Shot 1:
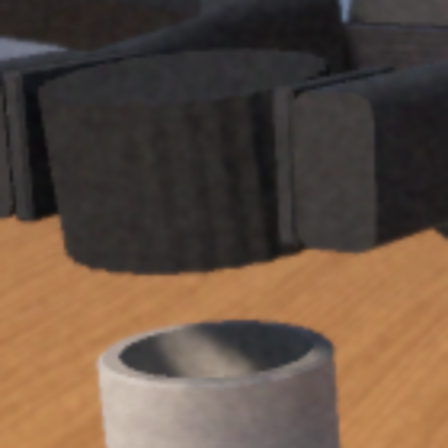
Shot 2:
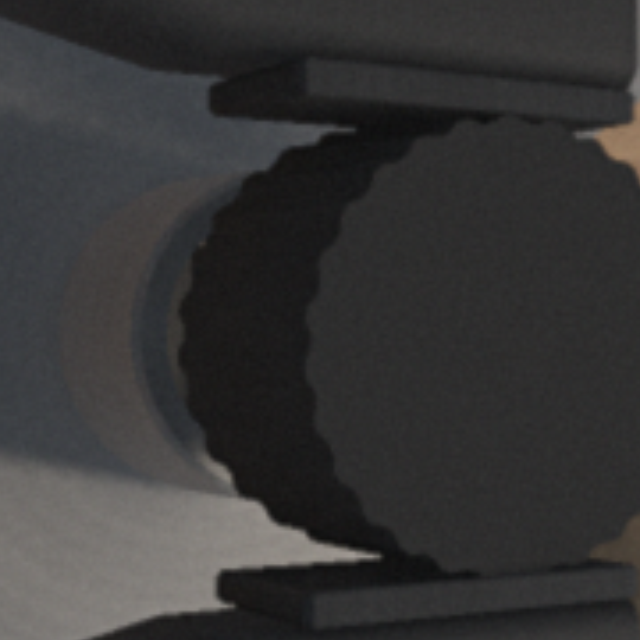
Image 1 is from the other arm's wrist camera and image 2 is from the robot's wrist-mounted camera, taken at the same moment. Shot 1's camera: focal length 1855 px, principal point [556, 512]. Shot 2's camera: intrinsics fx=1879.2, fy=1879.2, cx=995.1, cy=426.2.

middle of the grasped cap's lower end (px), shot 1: [206, 234]
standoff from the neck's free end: 12.6 mm
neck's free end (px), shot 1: [216, 349]

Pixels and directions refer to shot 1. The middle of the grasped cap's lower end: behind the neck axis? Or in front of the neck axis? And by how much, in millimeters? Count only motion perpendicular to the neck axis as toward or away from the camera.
0.0 mm
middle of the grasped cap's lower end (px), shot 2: [387, 340]

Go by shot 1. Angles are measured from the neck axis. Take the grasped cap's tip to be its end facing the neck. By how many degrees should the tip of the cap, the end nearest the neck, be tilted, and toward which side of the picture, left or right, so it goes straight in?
3° to the left

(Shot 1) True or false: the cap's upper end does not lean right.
true

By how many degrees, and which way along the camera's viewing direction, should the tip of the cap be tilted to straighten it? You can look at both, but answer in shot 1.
2° toward the camera

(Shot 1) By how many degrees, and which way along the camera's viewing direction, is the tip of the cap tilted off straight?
2° away from the camera
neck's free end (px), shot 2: [309, 337]
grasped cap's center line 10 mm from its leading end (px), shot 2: [466, 345]
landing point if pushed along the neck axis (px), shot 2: [309, 338]
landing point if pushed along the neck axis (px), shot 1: [216, 349]
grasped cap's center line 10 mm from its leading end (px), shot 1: [193, 141]
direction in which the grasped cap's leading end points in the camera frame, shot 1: [0.06, 0.91, 0.41]
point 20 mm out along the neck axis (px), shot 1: [201, 165]

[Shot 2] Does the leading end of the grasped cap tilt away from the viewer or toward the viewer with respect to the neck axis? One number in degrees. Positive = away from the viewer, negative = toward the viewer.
-4

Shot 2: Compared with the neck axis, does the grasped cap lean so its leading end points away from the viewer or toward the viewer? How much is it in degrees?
4° toward
